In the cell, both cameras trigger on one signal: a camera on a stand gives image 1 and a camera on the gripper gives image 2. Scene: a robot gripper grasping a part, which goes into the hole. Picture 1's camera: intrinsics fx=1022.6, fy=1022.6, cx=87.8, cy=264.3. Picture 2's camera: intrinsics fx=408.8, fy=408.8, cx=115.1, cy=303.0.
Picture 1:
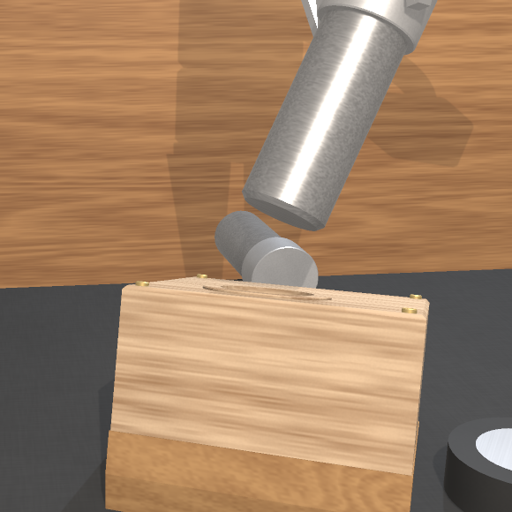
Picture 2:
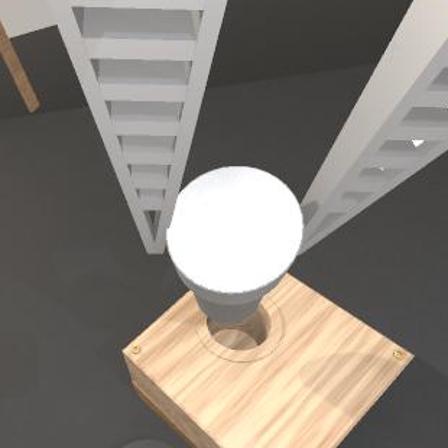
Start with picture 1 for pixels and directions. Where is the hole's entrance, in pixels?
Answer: [266, 290]
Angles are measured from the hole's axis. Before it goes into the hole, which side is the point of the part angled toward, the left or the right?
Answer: It's angled toward the left.
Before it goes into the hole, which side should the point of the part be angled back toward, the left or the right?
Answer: It should be angled back toward the right.
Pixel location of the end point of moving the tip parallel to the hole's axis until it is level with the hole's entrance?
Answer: [273, 292]
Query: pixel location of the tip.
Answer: [280, 214]
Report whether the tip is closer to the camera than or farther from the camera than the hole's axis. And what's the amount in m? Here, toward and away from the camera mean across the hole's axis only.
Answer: Closer, 0.0074 m
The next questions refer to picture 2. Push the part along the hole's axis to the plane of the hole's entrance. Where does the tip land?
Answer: [224, 318]
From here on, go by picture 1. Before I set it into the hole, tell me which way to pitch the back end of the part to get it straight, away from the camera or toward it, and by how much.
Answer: Toward the camera by 9°
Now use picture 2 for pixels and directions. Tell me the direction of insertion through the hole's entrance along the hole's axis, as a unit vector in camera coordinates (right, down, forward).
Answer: [0.16, 0.50, 0.85]
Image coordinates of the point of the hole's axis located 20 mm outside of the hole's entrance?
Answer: [242, 303]
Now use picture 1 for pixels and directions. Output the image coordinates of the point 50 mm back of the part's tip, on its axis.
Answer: [339, 87]
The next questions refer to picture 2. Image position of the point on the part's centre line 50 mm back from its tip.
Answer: [229, 266]
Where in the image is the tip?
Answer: [227, 291]
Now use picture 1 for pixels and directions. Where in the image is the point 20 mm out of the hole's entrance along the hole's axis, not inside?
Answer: [271, 235]
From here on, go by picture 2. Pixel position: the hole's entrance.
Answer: [238, 322]
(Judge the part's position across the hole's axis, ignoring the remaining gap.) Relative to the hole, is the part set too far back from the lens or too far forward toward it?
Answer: Too far back from the lens, 0.7 mm.
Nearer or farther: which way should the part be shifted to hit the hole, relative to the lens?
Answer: Nearer
